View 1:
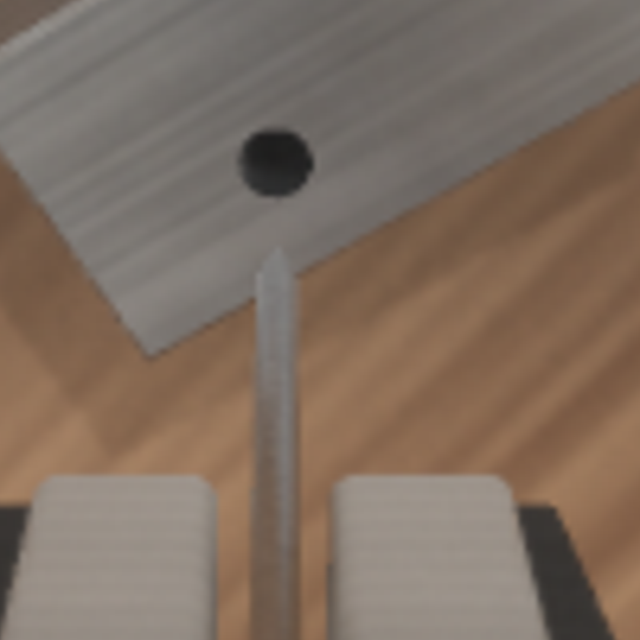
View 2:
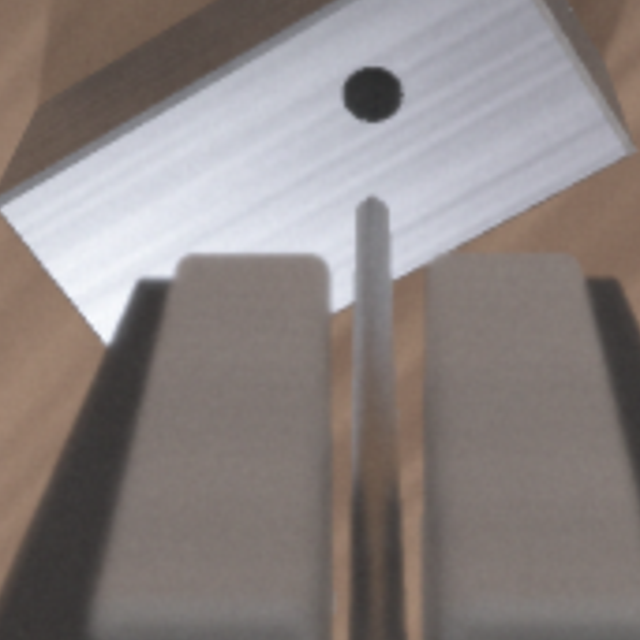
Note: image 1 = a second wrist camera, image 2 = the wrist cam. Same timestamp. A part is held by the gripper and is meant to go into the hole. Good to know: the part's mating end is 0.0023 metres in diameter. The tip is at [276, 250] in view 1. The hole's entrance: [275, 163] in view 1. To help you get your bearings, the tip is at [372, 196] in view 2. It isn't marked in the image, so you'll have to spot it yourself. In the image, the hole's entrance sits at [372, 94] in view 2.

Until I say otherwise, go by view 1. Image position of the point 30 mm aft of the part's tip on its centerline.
[275, 587]
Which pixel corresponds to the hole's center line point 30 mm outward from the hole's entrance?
[277, 357]
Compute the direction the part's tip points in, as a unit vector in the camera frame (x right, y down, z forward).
[0.01, -0.48, 0.88]
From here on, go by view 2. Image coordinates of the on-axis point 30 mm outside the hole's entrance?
[372, 286]
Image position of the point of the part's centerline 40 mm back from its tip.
[376, 503]
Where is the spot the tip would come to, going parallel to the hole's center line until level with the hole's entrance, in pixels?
[372, 100]
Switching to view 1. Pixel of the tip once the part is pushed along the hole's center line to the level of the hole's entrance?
[275, 155]
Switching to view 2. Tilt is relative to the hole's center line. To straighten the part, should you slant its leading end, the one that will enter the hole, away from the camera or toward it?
toward
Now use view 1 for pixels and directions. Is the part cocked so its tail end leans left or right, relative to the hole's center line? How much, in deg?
Left, 0.4°
